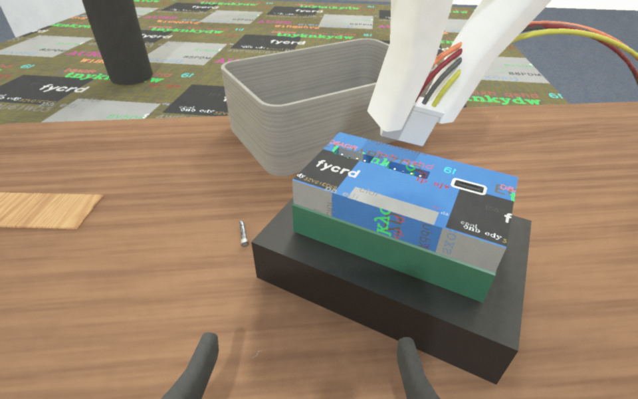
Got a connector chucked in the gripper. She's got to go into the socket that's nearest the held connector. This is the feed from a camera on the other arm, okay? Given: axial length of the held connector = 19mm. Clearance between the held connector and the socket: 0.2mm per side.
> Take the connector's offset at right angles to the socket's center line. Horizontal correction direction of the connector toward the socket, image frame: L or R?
R
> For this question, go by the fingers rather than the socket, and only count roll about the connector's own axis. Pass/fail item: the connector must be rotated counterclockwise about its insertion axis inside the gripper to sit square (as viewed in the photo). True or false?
True
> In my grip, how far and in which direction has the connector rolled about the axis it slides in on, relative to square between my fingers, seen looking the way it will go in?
32° clockwise
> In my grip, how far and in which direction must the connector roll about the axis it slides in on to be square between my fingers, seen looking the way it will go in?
32° counterclockwise
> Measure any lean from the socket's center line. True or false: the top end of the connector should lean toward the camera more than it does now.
False
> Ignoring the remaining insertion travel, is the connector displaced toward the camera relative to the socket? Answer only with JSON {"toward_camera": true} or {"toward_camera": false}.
{"toward_camera": true}
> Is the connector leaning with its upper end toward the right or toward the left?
Its upper end is leaning toward the right.
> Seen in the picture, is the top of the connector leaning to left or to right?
right
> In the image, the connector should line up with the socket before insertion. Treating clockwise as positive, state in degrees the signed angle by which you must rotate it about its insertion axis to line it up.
+23°
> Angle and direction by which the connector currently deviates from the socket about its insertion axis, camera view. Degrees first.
23° counterclockwise
